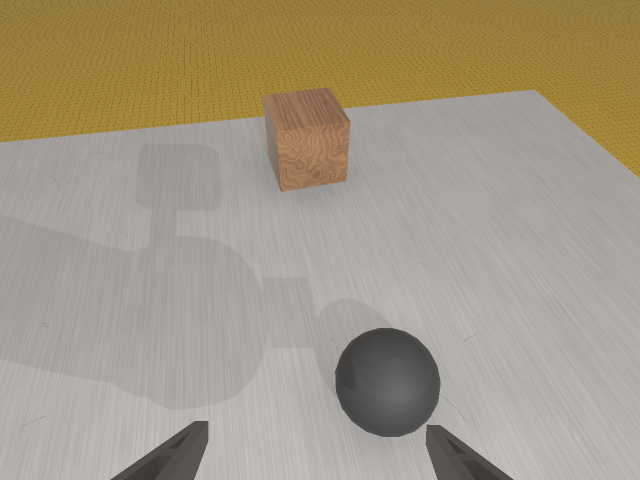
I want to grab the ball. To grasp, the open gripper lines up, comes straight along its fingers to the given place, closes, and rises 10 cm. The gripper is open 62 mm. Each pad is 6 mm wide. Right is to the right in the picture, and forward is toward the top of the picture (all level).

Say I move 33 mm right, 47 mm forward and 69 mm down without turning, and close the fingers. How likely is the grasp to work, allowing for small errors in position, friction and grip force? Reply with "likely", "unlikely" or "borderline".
likely

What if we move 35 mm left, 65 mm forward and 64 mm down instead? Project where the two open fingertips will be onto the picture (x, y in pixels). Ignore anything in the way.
(184, 346) and (309, 348)
